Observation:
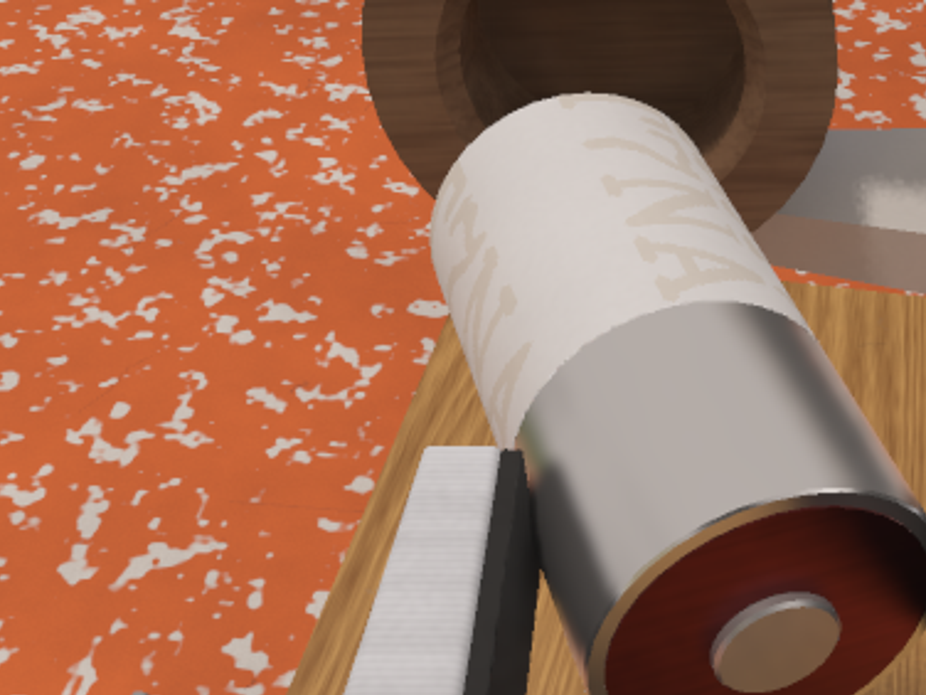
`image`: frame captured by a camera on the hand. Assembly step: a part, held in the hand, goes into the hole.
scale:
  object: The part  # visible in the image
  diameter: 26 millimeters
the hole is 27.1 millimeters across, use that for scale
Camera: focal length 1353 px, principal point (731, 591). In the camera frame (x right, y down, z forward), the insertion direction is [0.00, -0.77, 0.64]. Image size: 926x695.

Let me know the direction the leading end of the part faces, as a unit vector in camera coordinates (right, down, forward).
[-0.34, -0.71, 0.61]

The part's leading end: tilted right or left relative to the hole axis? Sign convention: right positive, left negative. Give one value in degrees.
-19

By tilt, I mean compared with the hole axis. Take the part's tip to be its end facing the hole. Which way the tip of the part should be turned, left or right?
It should be turned to the right.

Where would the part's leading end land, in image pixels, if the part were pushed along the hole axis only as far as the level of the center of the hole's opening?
(586, 131)

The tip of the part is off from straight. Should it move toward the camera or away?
toward

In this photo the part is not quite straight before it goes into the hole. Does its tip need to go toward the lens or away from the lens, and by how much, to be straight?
Toward the lens, 5°

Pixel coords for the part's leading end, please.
(574, 227)

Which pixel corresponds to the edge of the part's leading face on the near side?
(585, 90)

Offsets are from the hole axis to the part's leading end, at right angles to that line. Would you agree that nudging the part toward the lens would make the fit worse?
No

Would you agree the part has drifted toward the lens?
No

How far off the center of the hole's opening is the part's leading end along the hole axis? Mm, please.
15.7 mm

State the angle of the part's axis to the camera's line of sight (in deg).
36 degrees

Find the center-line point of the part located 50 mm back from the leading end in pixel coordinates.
(772, 636)
